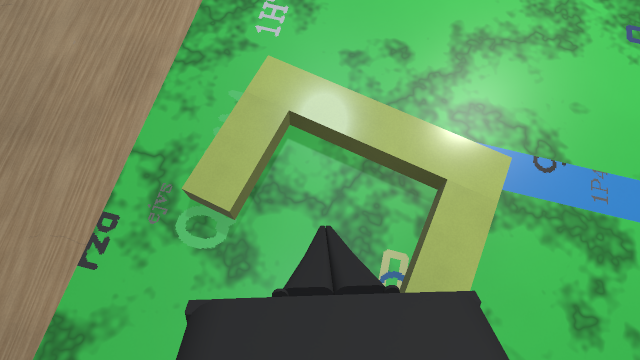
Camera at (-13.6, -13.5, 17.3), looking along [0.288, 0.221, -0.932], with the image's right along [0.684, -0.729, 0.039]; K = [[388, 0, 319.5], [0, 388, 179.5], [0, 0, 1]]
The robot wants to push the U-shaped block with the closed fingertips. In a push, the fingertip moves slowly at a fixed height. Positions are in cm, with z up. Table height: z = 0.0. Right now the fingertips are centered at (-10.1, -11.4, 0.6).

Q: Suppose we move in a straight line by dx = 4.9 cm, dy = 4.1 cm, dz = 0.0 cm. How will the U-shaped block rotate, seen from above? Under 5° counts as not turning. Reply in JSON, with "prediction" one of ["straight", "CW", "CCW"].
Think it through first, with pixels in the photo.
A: The push goes from (325, 233) to (331, 106).
In the photo, it goes mostly up.
The center of mass is at (358, 161).
The push's line passes left of the center of mass.
Pushing up, left of the center of mass, turns it clockwise.
Answer: {"prediction": "CW"}
